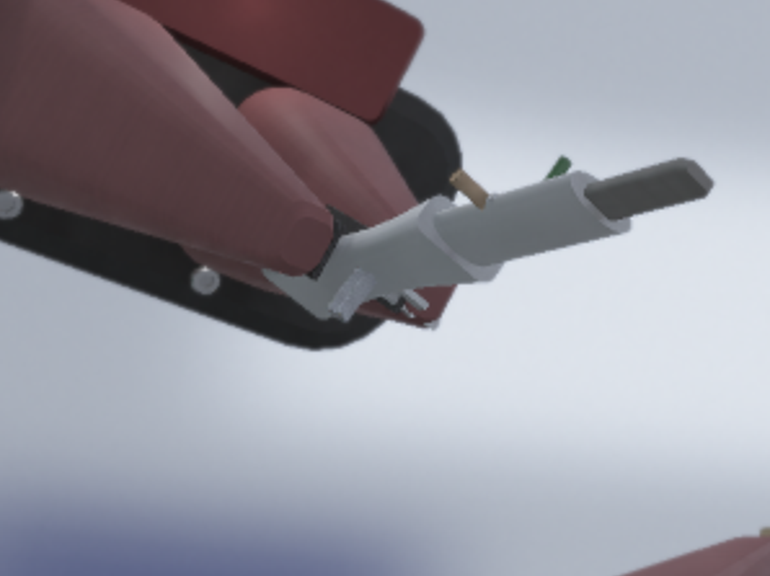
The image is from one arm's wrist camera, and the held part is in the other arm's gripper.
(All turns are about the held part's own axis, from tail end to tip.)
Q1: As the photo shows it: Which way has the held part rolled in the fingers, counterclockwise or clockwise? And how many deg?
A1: 17° clockwise

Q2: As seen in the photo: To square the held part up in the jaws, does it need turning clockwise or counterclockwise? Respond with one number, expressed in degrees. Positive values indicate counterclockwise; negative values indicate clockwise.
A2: 17

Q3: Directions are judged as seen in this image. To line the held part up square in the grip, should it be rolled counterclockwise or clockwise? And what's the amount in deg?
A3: 17° counterclockwise
